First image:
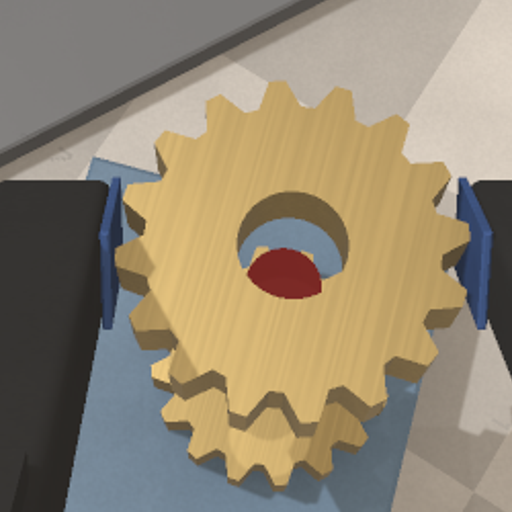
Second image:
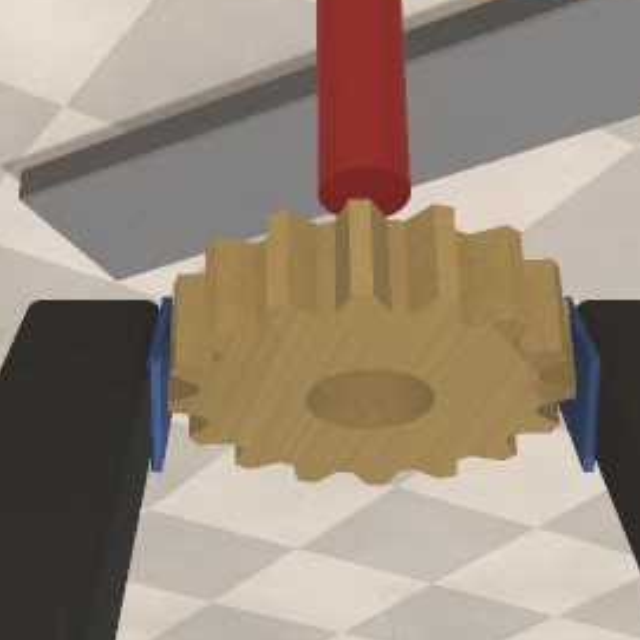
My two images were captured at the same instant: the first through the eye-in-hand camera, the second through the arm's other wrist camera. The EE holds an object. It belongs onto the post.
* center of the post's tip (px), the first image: (283, 285)
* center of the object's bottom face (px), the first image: (289, 268)
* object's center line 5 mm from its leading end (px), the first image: (291, 256)
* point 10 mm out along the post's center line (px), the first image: (286, 265)
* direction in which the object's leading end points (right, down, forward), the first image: [0.00, 0.34, 0.94]
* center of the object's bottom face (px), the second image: (367, 311)
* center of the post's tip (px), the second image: (364, 194)
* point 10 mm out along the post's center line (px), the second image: (366, 275)
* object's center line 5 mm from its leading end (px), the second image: (369, 356)
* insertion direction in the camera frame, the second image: [0.00, -0.84, 0.54]
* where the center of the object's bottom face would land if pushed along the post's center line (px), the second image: (364, 184)
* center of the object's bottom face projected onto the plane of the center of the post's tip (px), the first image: (284, 299)
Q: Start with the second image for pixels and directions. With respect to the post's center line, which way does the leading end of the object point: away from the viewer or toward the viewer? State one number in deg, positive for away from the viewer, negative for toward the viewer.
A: -1
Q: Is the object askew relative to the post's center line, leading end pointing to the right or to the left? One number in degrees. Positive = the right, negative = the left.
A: 0
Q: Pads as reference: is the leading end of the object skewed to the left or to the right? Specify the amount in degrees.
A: 0 degrees
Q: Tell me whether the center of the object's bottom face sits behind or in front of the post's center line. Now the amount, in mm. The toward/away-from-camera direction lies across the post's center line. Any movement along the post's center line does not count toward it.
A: in front, 1.8 mm
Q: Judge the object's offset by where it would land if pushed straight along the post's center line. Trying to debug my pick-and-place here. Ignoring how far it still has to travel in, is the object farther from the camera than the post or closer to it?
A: Closer
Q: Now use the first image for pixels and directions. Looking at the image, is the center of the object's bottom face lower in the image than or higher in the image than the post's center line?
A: lower
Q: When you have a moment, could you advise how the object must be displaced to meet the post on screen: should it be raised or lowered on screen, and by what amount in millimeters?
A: Raised, 1.8 mm
